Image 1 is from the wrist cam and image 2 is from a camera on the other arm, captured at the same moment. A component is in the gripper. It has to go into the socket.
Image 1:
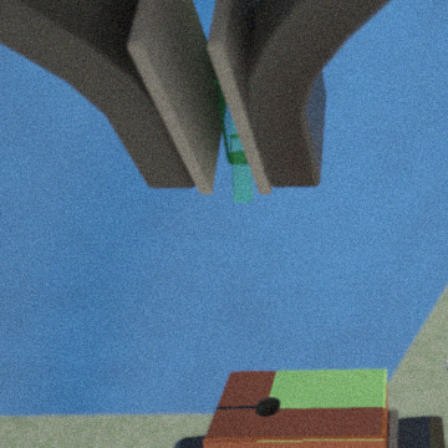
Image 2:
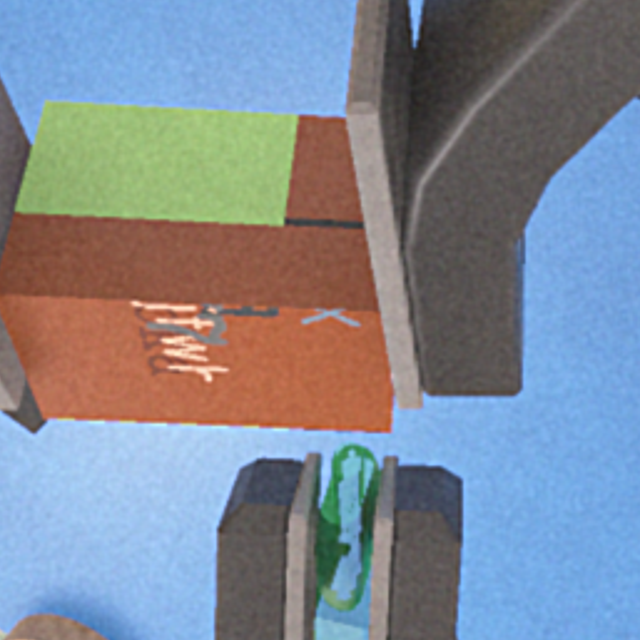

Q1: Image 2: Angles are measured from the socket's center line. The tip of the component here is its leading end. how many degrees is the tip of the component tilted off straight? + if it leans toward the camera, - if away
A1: +4°
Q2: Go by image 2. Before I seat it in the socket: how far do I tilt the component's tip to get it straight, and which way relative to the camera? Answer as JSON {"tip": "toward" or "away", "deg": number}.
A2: {"tip": "away", "deg": 4}
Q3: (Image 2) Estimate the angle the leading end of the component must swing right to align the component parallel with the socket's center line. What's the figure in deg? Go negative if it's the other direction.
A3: -1
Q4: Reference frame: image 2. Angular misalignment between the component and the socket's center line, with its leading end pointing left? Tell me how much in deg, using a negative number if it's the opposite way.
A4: -1
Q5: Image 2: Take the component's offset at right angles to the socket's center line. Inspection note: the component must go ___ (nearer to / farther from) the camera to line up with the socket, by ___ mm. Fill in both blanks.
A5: Nearer to, 5.7 mm
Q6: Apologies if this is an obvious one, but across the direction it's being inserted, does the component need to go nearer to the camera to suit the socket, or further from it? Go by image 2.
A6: nearer
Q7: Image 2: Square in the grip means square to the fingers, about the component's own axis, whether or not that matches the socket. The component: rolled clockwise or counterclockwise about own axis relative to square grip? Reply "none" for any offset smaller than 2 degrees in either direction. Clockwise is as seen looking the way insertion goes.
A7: Counterclockwise
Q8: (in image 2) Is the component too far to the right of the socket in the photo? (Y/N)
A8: Y
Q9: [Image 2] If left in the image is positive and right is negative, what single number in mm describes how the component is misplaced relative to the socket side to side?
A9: -3.4 mm
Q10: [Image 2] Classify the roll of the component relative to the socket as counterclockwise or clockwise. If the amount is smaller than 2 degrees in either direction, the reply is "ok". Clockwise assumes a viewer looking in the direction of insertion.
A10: Counterclockwise
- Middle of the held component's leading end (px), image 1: [243, 199]
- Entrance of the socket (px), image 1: [267, 406]
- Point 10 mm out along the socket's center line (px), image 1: [262, 344]
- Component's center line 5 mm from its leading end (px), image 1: [241, 164]
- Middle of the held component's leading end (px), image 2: [347, 459]
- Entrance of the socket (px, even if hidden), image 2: [295, 350]
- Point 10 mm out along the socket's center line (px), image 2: [302, 417]
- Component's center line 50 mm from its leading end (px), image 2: [352, 622]
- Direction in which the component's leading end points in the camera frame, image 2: [0.11, -0.52, -0.85]
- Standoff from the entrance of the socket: 28.9 mm
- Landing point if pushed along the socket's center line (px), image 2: [336, 282]
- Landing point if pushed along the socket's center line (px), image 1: [259, 380]
